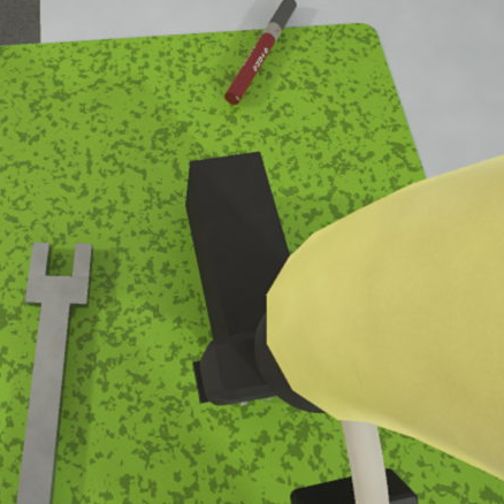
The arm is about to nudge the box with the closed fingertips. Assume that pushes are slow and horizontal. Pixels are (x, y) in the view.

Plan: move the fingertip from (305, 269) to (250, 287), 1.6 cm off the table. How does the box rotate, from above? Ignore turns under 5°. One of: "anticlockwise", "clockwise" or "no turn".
clockwise
